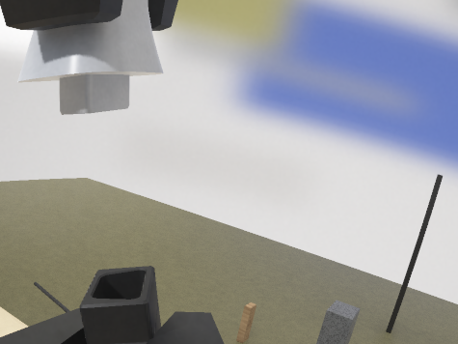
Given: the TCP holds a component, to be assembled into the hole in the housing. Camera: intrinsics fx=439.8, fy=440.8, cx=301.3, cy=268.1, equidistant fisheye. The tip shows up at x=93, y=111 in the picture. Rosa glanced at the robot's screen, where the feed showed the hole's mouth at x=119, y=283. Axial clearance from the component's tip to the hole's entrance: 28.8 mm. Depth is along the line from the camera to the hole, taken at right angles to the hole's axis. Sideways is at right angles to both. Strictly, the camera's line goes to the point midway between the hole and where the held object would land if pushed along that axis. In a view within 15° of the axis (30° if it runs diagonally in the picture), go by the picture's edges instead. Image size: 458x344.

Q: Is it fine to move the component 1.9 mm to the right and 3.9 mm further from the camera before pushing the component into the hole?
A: No. That move goes the wrong way. Swing the component's back end 3° further from the camera, pivoting on its tip. Roll it 22° anticlockwise, as seen from its back end. Shift the component 1.9 mm to the right and 3.9 mm nearer to the camera. Then push it straight in.
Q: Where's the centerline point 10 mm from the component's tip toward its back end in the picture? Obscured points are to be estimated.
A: x=93, y=51
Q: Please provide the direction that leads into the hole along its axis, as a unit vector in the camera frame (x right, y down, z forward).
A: [-0.02, 0.94, 0.35]
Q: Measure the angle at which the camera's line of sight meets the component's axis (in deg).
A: 88
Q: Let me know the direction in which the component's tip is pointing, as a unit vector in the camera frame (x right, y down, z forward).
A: [-0.05, 0.92, 0.39]
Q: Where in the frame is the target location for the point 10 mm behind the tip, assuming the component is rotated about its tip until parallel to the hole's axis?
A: x=92, y=51
